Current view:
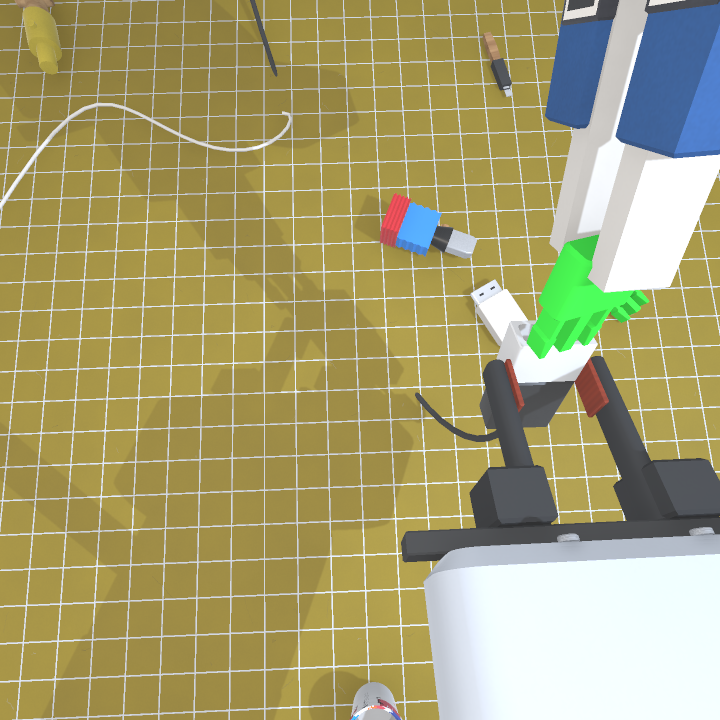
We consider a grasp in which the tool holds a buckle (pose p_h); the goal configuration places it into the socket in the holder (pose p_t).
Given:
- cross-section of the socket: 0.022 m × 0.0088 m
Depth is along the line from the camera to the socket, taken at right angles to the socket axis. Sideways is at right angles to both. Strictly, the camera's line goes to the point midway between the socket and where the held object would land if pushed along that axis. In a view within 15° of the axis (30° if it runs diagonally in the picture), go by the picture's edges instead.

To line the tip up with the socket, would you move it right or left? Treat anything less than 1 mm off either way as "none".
Left
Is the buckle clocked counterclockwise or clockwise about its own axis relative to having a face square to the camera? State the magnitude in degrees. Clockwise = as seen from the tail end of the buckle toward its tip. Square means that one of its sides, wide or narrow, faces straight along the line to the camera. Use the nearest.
Clockwise, 34.2°
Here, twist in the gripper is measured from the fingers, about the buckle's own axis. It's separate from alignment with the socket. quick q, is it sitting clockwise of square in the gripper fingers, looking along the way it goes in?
no
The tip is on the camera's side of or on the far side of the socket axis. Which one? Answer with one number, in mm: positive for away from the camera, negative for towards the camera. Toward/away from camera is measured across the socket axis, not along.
-7.2
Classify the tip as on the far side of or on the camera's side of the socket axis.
Camera's side
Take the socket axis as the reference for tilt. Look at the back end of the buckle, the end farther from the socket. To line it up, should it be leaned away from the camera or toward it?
Away
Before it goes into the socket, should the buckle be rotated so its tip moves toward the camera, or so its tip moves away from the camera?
It should be rotated so its tip moves toward the camera.
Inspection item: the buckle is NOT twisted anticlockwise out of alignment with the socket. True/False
False
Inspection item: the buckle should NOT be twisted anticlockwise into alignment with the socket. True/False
True
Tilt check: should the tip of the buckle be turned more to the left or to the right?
right
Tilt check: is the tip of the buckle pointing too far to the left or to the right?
left
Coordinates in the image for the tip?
(557, 343)
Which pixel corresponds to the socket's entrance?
(552, 332)
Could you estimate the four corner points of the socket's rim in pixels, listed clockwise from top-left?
(517, 324), (579, 322), (590, 340), (525, 342)
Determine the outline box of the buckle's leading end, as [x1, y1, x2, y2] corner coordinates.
[525, 328, 588, 359]
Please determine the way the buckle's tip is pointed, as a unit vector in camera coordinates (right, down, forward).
[0.00, 0.62, 0.78]
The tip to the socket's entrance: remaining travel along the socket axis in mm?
2.2 mm
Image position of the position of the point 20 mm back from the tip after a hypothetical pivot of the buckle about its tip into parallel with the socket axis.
(582, 294)
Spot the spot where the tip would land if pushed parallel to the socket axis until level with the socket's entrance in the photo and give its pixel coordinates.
(554, 348)
